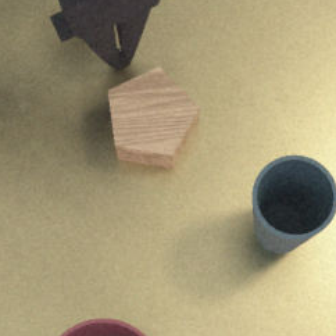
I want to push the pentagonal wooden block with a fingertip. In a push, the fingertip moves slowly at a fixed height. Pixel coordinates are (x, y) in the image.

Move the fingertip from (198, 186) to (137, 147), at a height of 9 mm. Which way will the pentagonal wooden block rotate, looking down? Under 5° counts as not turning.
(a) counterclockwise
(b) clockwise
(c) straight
b
